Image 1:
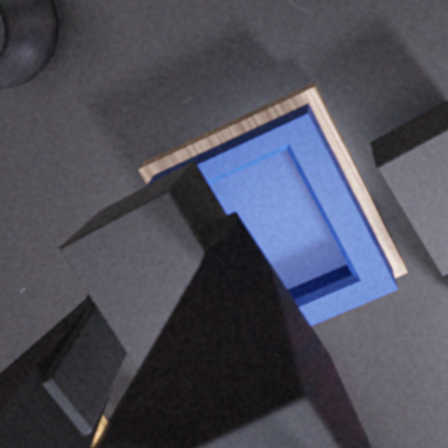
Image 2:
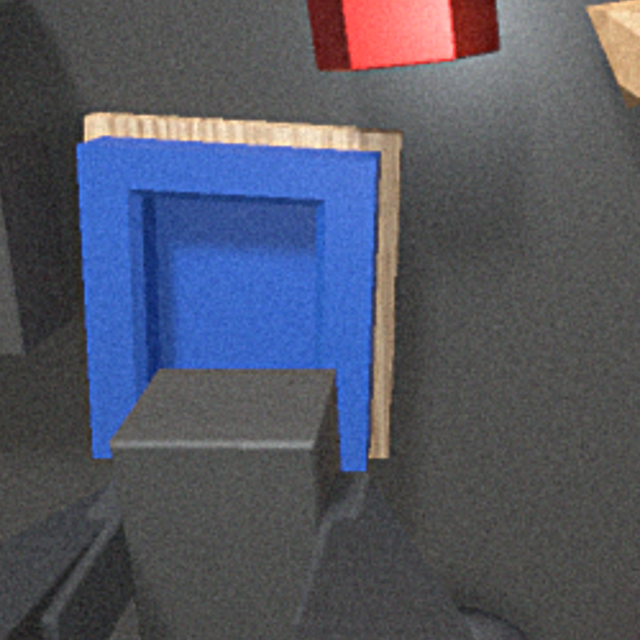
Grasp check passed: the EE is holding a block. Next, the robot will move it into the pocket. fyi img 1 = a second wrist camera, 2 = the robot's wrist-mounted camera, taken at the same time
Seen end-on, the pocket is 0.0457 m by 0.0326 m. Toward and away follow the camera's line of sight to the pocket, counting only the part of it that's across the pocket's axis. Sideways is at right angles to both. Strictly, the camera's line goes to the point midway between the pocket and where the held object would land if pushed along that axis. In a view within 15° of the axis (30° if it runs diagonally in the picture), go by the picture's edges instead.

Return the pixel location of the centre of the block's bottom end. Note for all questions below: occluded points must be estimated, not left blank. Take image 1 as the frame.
(189, 254)

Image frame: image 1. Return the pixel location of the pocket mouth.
(271, 238)

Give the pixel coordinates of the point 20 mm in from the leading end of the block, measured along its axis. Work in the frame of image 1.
(164, 296)

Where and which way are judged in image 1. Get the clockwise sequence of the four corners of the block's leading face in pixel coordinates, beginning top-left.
(103, 211), (194, 161), (275, 296), (185, 341)

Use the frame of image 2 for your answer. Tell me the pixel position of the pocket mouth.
(227, 321)

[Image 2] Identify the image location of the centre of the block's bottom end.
(258, 476)

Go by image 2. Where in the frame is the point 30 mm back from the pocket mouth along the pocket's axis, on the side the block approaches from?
(177, 387)

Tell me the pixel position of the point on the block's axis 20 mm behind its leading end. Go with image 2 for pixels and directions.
(227, 560)

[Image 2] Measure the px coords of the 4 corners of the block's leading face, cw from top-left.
(164, 369), (333, 370), (345, 574), (190, 574)

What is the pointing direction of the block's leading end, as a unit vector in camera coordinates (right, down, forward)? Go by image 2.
[0.00, -0.33, 0.94]

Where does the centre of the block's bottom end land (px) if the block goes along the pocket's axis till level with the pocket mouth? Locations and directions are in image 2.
(289, 407)

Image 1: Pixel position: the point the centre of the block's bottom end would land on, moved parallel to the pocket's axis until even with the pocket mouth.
(209, 206)

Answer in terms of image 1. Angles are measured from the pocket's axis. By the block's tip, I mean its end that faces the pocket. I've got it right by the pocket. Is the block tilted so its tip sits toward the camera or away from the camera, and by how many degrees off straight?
Tip away from the camera, 4°

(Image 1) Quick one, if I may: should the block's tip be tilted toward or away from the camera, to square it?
Toward

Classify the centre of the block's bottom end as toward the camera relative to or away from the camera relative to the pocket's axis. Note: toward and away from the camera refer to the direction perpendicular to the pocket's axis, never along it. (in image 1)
Toward

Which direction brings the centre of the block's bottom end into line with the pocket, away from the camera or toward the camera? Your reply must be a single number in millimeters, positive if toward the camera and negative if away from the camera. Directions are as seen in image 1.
-5

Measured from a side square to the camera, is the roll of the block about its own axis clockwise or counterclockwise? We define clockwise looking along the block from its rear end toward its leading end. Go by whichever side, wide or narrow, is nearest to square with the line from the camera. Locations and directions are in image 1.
Clockwise

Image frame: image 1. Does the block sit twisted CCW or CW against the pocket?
It sits twisted 3° CCW.
